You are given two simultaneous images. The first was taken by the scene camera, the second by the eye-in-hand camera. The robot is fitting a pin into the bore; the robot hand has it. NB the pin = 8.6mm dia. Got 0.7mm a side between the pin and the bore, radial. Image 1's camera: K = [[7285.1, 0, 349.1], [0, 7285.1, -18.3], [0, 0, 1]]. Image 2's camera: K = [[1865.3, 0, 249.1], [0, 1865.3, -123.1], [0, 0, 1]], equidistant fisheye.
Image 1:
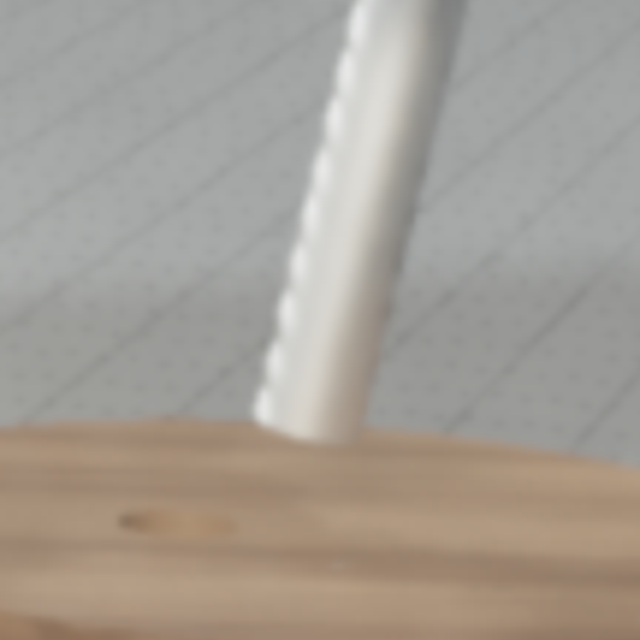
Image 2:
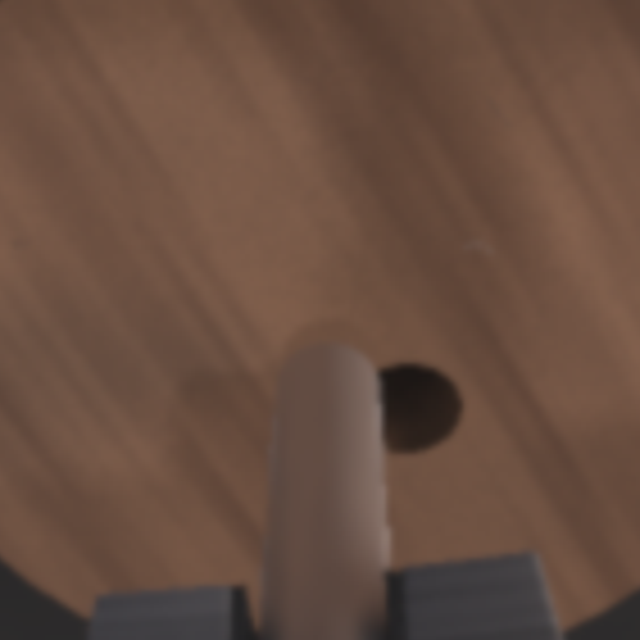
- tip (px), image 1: (308,425)
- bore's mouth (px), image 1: (179,524)
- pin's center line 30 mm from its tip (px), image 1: (396,71)
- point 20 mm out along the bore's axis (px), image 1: (193,279)
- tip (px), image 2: (327,389)
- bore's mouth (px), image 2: (406,409)
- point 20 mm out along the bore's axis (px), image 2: (419,552)
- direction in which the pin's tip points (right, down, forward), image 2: [0.04, -0.15, 0.99]
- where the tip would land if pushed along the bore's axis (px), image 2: (325,338)
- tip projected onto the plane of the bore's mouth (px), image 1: (302,521)
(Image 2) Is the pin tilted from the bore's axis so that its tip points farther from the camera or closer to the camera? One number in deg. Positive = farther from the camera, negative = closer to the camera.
11
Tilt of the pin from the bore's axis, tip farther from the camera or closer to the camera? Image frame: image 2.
farther
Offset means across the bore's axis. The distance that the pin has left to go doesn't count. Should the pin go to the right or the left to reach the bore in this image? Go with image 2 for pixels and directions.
The right
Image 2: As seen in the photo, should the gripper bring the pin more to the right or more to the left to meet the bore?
It should bring it more to the right.
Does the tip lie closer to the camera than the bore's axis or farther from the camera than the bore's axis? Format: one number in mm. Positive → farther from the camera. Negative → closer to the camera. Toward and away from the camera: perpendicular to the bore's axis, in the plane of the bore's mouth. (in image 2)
-8
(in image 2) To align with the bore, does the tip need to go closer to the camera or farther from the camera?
farther
